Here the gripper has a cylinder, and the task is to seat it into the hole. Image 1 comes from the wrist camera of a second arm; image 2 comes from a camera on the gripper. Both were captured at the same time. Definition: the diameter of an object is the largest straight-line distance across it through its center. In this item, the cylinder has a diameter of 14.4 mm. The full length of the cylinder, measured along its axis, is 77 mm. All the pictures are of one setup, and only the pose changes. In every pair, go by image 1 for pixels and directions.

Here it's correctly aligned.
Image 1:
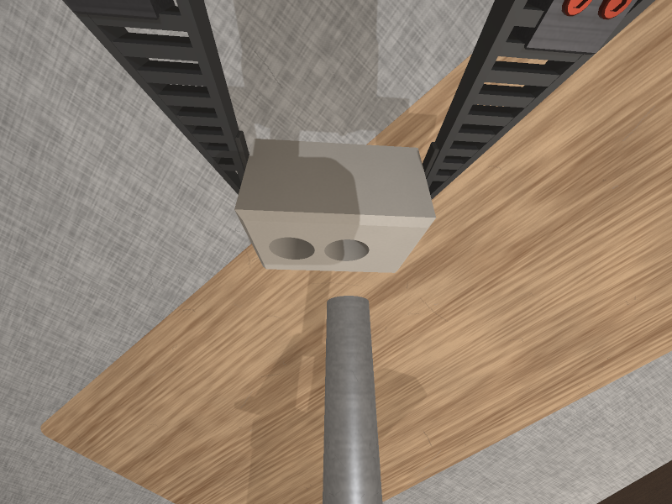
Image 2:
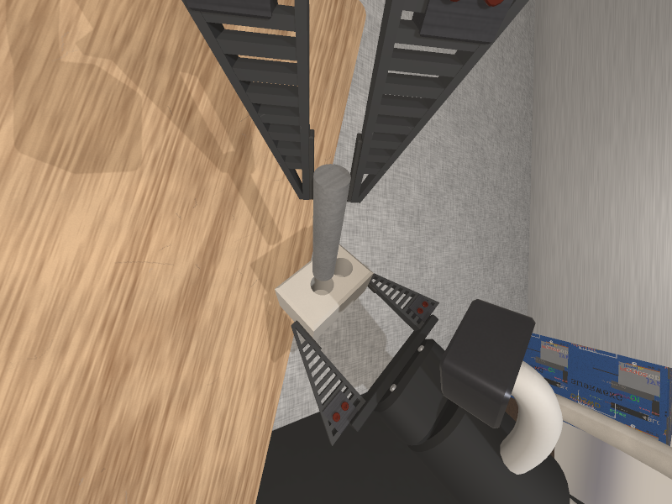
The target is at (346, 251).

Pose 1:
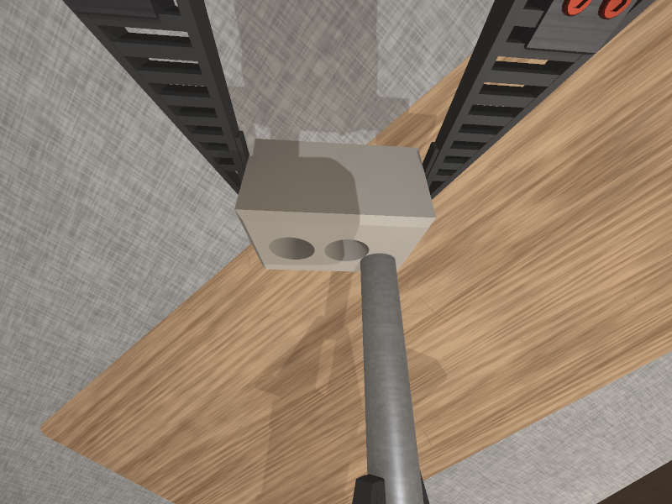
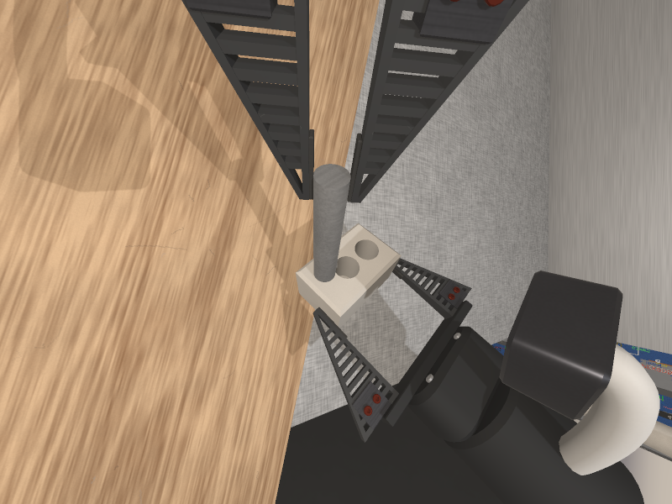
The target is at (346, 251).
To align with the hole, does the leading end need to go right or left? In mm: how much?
Left, 12 mm
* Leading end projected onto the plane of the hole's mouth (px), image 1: (377, 260)
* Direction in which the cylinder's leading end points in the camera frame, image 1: [0.02, -0.87, 0.49]
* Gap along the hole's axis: 0 mm

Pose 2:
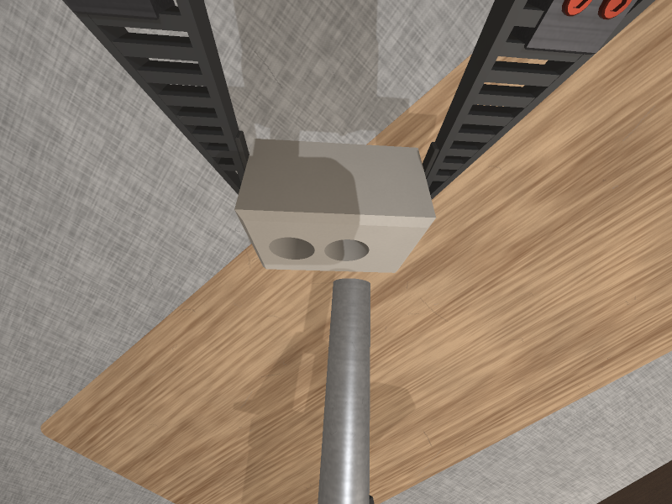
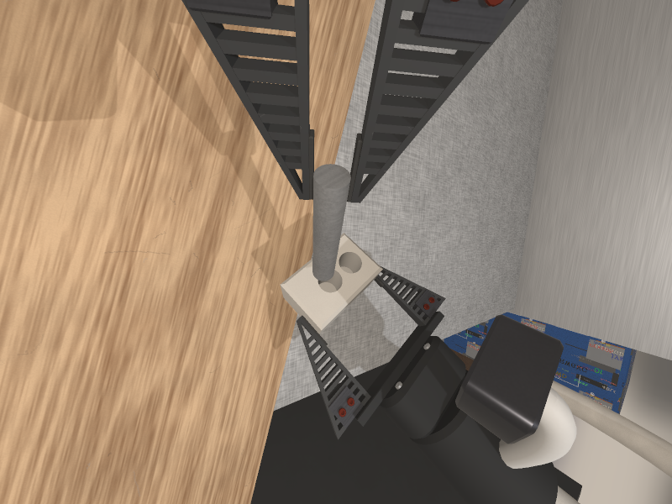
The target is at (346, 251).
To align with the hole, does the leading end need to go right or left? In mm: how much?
Left, 2 mm
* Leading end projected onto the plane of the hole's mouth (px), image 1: (350, 258)
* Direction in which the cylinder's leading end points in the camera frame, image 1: [0.07, -0.92, 0.38]
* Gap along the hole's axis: 11 mm
